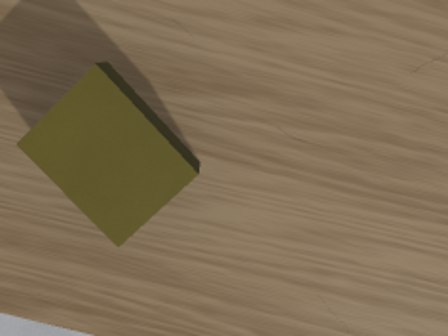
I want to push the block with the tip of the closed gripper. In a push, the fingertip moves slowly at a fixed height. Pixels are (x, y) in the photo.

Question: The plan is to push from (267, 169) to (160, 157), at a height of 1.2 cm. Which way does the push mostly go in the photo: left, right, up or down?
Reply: left

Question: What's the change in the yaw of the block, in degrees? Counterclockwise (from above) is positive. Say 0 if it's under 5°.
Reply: 0
